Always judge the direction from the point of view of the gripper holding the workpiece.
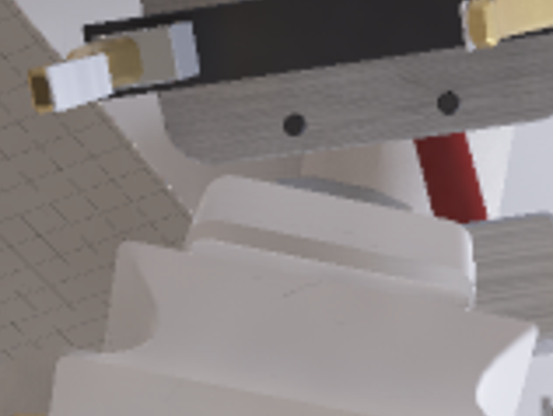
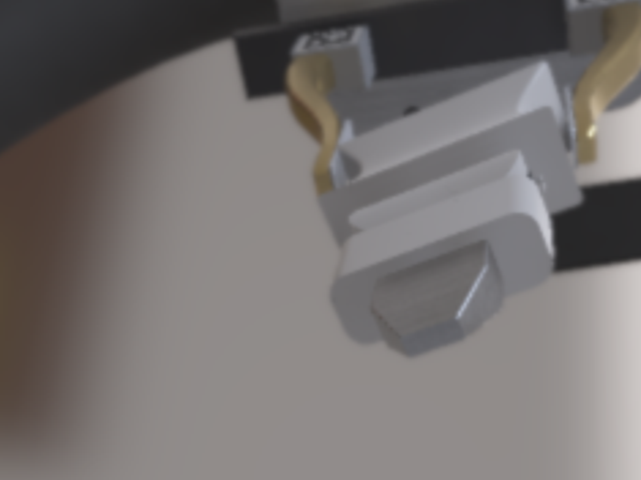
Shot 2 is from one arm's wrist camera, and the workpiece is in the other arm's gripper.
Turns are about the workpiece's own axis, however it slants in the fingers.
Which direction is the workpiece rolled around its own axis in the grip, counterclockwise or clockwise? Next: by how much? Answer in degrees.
13° clockwise
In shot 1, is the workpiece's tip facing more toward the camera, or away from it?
away
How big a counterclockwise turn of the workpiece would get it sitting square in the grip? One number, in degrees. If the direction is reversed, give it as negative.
13
